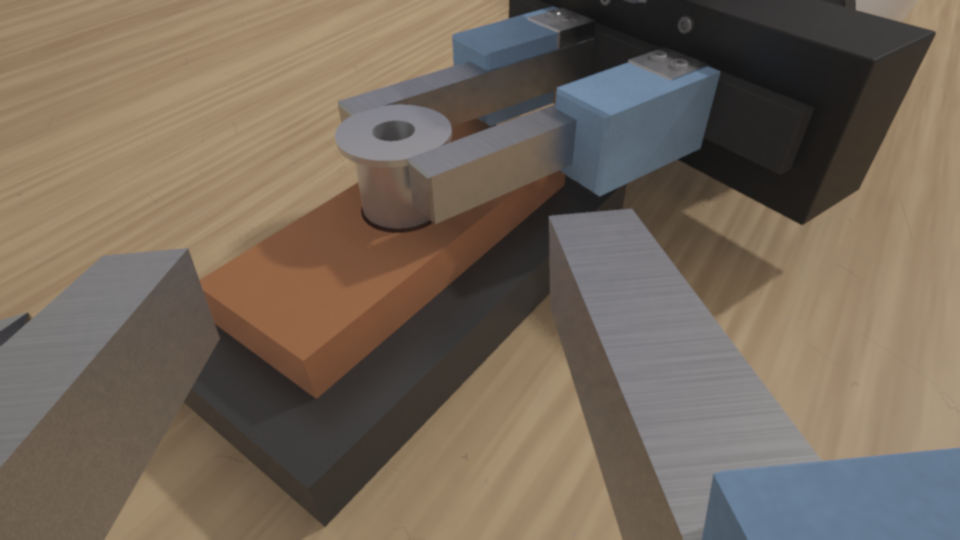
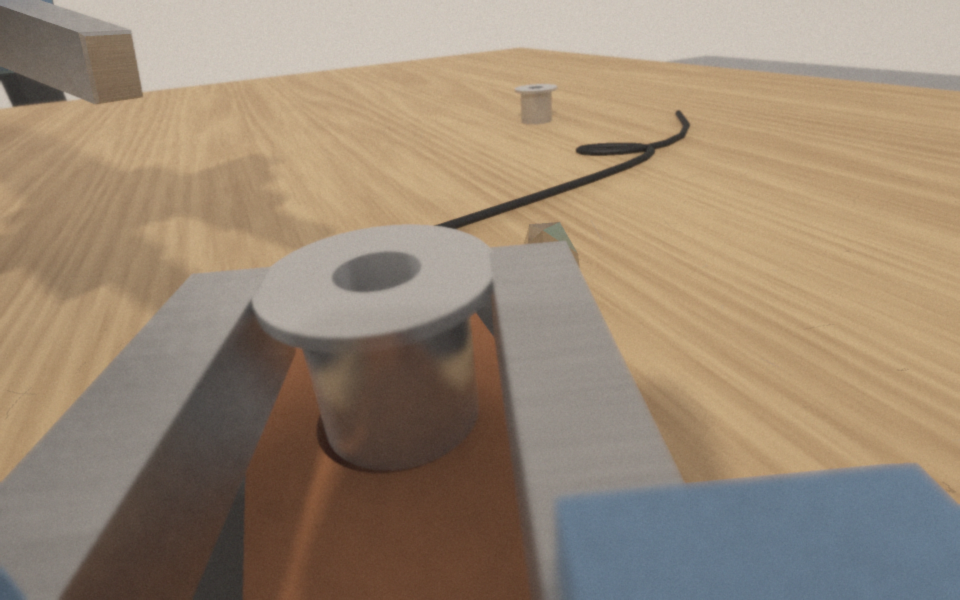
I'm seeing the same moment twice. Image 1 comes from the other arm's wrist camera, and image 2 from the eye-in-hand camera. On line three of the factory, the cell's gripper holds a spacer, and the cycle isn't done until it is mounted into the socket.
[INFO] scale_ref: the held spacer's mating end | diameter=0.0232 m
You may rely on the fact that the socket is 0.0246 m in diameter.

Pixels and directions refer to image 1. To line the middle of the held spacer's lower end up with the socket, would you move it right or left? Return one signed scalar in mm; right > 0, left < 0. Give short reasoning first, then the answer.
Leading end at (402, 204), socket at (402, 207)
Gap along the axis ≈ 0.3 mm
Pushed straight in, it lands at (402, 205)
Its miss has a component of 0.1 px left
Scale that way ≈ 3.39 px/mm
Offset = 0.1 / 3.39 = 0.0 mm
Final answer: 0.0
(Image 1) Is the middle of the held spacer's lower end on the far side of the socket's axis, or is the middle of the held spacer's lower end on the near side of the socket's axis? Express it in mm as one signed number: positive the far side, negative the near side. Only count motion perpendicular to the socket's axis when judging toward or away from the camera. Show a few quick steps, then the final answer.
Image 1: leading end at (402, 204), socket at (402, 207)
Image 2: leading end at (403, 411), socket at (398, 412)
Let g be the gap along the axis, d the offset away from image 1's camera, and s the offset to the right in image 1
s ≈ 0.0 mm
In image 1 it looks 0.8 mm out along the axis: 0.82 g + 0.57 d = 0.8
In image 2 it looks -0.1 mm out along the axis: 0.77 g - 0.38 d - 0.51 s = -0.1
Solving: g = 0.3 mm, d = 0.9 mm
Final answer: 0.9
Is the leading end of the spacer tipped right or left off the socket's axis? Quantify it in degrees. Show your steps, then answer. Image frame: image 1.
Leading end at (402, 204)
20 mm back along its center line: (395, 144)
If it were straight, that would be at (394, 144)
The difference has a component of 0.9 px right
At about 3.67 px/mm, that's 0.9 / 3.67 = 0.2 mm
Its rear end leans asin(0.2 / 20) = 1° that way, so its leading end points left
Final answer: left, 1°
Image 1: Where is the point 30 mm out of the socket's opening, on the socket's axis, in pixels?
(390, 113)
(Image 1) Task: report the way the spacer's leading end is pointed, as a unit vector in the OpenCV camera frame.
[0.01, 0.75, 0.67]
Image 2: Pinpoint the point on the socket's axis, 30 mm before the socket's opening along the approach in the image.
(363, 229)
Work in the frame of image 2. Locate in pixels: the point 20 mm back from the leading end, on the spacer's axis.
(382, 298)
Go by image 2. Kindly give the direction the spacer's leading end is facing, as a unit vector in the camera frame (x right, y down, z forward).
[0.07, 0.87, 0.50]
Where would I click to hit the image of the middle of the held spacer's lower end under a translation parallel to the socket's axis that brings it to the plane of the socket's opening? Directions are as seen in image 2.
(403, 413)
